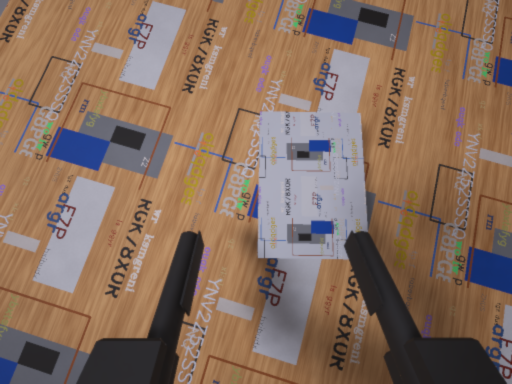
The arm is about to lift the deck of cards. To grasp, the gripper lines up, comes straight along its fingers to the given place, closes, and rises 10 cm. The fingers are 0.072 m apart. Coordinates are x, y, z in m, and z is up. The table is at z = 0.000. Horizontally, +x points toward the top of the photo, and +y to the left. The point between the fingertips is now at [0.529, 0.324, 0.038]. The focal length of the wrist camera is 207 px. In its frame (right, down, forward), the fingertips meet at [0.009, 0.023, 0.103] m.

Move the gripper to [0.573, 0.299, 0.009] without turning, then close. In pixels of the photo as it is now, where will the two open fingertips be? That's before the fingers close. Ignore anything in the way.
[253, 167] and [361, 168]

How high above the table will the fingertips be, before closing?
0.009 m

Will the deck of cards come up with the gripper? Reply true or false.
true

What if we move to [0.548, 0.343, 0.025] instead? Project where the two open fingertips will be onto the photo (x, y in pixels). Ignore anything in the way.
[176, 202] and [302, 202]

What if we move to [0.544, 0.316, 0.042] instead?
[218, 208] and [365, 208]
